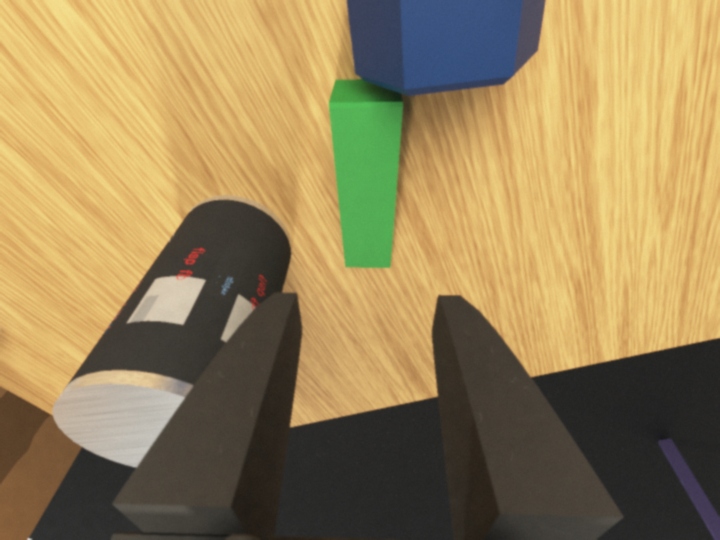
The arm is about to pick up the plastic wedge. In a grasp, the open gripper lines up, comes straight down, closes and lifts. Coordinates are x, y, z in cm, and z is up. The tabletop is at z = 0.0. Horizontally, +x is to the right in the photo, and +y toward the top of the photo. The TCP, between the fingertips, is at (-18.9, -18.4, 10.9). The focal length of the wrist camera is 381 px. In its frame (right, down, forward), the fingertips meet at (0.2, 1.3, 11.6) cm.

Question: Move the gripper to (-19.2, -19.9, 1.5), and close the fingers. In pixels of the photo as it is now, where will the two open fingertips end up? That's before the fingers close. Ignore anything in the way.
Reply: (323, 200) and (402, 201)

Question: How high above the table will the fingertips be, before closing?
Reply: 1.5 cm

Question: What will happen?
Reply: It's held firmly, and lifts cleanly.
